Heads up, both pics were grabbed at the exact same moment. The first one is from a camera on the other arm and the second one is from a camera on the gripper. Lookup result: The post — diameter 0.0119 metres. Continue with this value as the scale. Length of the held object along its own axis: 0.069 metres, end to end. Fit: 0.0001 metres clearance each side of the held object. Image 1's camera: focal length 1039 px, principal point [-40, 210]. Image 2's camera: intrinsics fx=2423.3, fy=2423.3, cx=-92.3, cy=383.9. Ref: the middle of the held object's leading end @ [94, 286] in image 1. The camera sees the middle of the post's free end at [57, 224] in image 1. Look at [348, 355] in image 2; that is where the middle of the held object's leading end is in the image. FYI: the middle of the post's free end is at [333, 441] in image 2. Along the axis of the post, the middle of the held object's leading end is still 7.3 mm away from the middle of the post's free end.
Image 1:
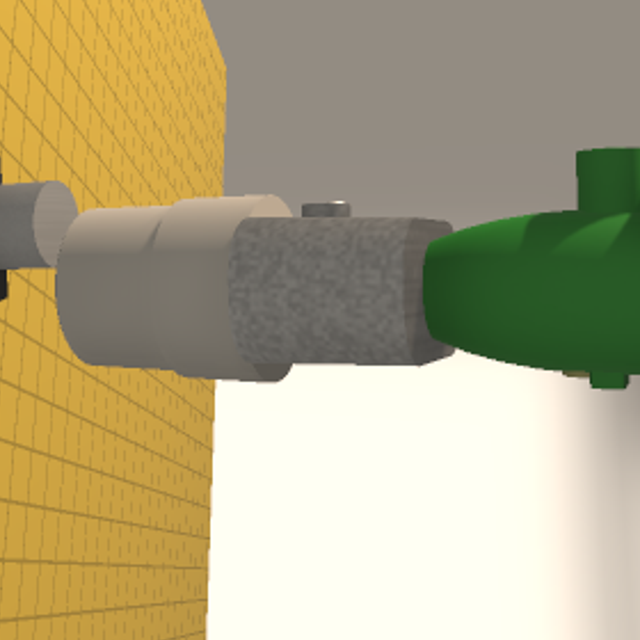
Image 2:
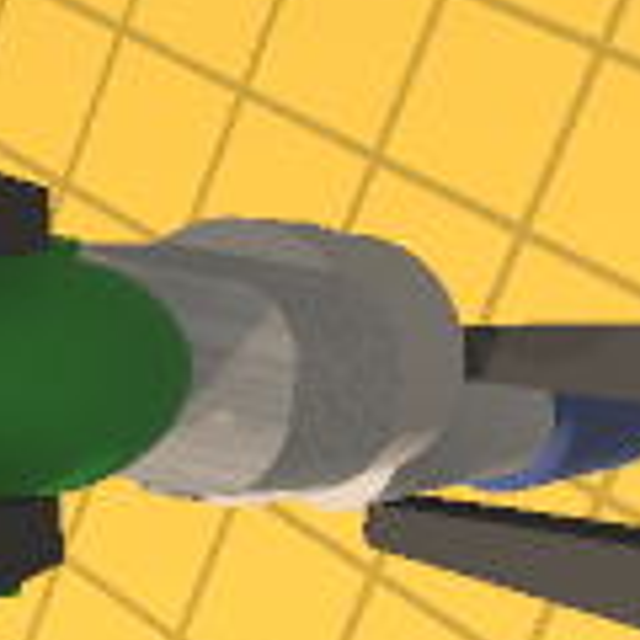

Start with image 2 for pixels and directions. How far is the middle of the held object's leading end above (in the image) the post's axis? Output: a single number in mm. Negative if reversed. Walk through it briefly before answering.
Leading end at [348, 355], post at [333, 441]
Gap along the axis ≈ 7.3 mm
Pushed straight on, it lands at [380, 352]
Its miss has a component of 83.0 px toward the top of the picture
Scale that way ≈ 11.73 px/mm
Offset = 83.0 / 11.73 = 7.1 mm
=> +7.1

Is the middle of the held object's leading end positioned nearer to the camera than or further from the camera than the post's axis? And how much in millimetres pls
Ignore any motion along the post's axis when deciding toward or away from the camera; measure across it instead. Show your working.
Image 2: leading end at [348, 355], post at [333, 441]
Image 1: leading end at [94, 286], post at [57, 224]
Let g be the gap along the axis, d the offset away from image 2's camera, and s the offset downward in image 2
s ≈ -7.1 mm
In image 2 it looks -2.4 mm out along the axis: 0.38 g + 0.92 d + 0.04 s = -2.4
In image 1 it looks 4.4 mm out along the axis: 0.85 g + 0.51 d - 0.13 s = 4.4
Solving: g = 7.3 mm, d = -5.3 mm
=> Nearer, 5.3 mm
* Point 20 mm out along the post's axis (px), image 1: [195, 218]
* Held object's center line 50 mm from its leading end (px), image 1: [536, 291]
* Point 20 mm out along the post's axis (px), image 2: [235, 457]
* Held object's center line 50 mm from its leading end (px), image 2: [57, 372]
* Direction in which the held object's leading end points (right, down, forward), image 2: [0.53, -0.03, 0.85]
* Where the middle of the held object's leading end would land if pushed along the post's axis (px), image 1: [46, 286]
